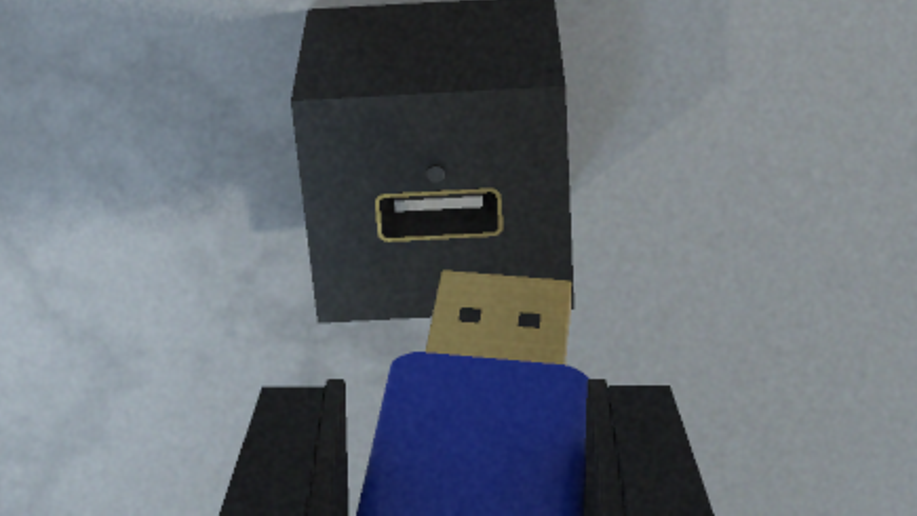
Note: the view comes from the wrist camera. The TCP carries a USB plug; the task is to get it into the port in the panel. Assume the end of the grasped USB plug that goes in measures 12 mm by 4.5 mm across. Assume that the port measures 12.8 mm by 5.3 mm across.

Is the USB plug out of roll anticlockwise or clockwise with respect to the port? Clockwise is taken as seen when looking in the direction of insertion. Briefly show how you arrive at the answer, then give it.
Across its leading end, its midline runs from [442, 286] to [571, 297]
Matched to the port, that would run from [442, 289] to [571, 294]
So it's rolled about 3° clockwise
Answer: clockwise

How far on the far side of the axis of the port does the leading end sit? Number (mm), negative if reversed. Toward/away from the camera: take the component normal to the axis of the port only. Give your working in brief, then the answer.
Leading end at [506, 292], port at [439, 215]
Gap along the axis ≈ 25.5 mm
Pushed straight in, it lands at [499, 146]
Its miss has a component of 67.8 px nearer to the camera
Scale that way ≈ 7.87 px/mm
Offset = 67.8 / 7.87 = 8.6 mm
Answer: -8.6

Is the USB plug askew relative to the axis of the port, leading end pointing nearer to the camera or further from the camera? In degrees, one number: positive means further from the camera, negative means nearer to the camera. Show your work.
Leading end at [506, 292]
20 mm back along its center line: [480, 461]
If it were straight, that would be at [513, 443]
The difference has a component of 20.2 px further from the camera
At about 9.58 px/mm, that's 20.2 / 9.58 = 2.1 mm
Its tail end leans asin(2.1 / 20) = 6° that way, so its leading end points nearer to the camera
Answer: -6

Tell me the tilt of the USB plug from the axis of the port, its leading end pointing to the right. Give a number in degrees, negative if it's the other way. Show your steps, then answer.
Leading end at [506, 292]
20 mm back along its center line: [480, 461]
If it were straight, that would be at [513, 443]
The difference has a component of 33.7 px to the left
At about 12.32 px/mm, that's 33.7 / 12.32 = 2.7 mm
Its tail end leans asin(2.7 / 20) = 8° that way, so its leading end points to the right
Answer: 8

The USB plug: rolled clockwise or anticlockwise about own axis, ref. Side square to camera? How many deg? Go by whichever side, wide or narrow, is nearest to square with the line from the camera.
6° anticlockwise
